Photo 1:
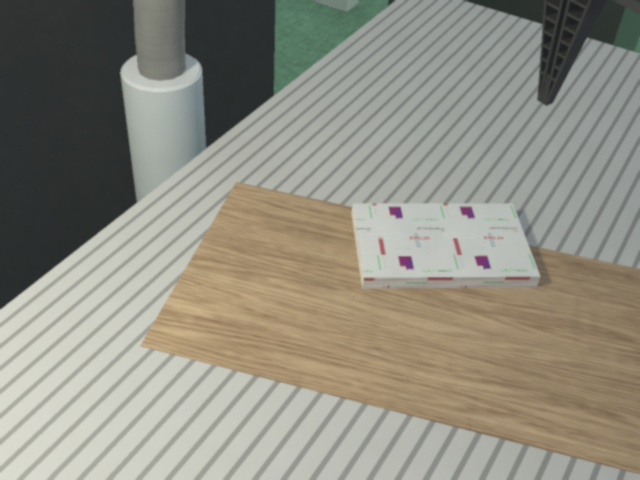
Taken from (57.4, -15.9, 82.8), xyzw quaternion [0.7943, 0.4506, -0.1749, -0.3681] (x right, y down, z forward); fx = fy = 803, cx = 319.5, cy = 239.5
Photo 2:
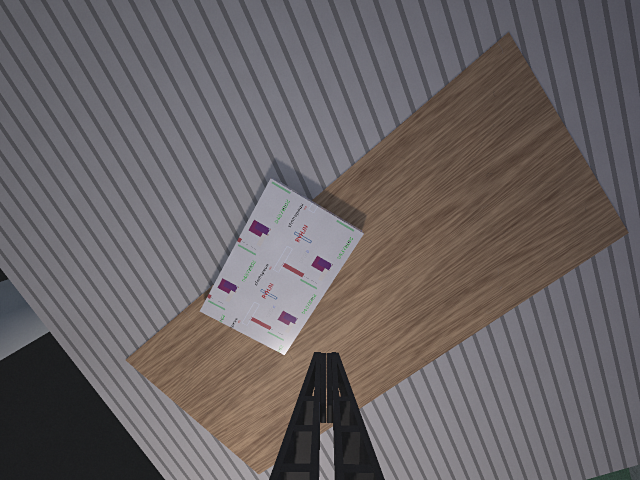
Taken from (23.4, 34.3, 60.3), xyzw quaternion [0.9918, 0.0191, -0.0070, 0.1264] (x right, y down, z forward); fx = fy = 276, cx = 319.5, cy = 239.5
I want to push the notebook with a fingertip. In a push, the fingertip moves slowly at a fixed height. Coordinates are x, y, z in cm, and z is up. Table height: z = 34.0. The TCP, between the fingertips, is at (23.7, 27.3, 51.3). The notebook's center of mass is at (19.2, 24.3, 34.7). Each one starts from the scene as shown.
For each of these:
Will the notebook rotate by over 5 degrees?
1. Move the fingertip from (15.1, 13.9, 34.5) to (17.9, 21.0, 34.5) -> No.
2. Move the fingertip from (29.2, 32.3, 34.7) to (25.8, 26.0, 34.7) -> Yes.
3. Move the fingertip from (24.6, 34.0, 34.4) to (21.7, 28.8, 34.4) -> No.
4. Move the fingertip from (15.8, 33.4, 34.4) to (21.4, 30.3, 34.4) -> Yes.
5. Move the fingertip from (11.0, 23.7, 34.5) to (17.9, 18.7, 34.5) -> Yes.
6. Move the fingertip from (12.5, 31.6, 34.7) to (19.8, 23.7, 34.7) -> No.
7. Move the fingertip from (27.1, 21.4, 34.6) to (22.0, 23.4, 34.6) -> No.
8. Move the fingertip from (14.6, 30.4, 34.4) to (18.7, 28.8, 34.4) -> Yes.
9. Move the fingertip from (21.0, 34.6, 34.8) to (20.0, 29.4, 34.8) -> No.
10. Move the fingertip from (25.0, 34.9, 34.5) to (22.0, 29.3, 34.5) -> No.
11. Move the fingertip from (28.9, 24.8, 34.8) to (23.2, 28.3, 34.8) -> Yes.
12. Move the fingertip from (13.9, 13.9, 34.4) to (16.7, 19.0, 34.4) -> No.
